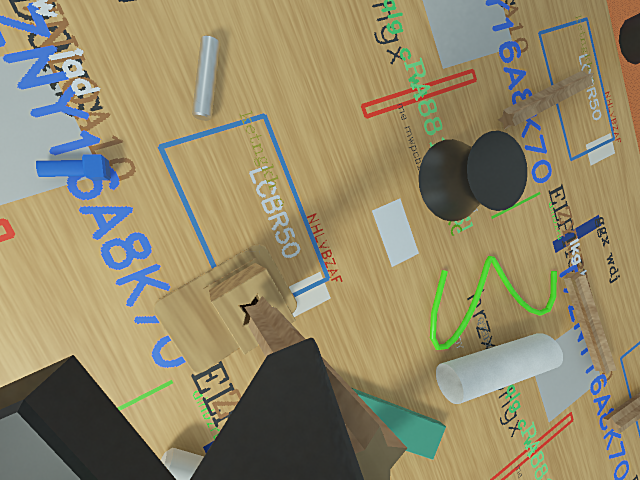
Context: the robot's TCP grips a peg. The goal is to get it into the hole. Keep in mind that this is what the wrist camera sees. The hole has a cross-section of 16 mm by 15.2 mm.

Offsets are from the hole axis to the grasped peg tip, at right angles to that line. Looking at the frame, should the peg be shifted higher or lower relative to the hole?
Lower

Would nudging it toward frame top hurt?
Yes

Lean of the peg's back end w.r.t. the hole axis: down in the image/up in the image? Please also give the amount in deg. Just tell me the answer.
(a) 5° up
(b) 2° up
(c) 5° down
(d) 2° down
c
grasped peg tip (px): (260, 312)
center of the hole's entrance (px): (255, 311)
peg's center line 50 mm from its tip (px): (294, 359)
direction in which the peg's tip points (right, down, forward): [-0.38, -0.11, 0.92]
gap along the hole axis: 8 mm
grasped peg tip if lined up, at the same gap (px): (258, 315)
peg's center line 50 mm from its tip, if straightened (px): (287, 348)
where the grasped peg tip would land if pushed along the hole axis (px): (257, 308)
